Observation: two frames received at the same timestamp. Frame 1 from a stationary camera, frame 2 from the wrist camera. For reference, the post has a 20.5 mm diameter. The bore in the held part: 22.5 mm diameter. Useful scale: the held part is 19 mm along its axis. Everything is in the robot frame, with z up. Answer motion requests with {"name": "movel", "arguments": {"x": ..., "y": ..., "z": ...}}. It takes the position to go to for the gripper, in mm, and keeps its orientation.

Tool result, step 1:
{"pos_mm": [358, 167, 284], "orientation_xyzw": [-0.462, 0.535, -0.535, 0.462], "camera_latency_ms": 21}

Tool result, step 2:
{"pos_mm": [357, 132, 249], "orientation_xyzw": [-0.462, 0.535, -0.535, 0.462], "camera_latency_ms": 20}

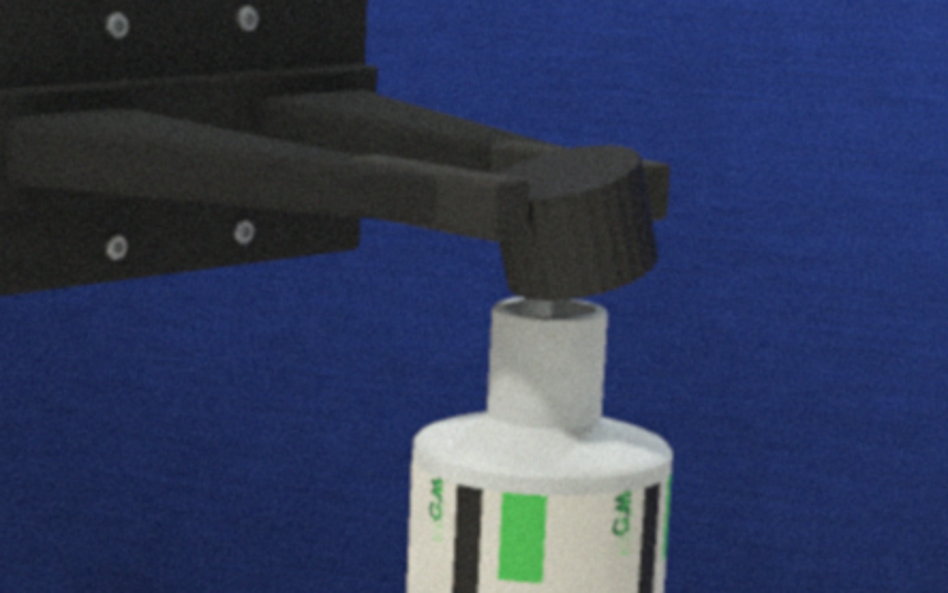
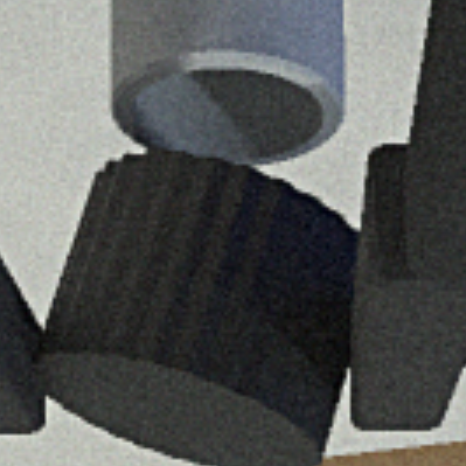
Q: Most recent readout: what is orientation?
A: [-0.462, 0.535, -0.535, 0.462]

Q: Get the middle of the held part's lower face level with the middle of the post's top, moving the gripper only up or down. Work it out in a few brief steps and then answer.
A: Now at [357, 132, 249]
Move by [0, 0, -8]
x: 357 + 0 = 357
y: 132 + 0 = 132
z: 249 - 8 = 241
Answer: {"name": "movel", "arguments": {"x": 357, "y": 132, "z": 241}}
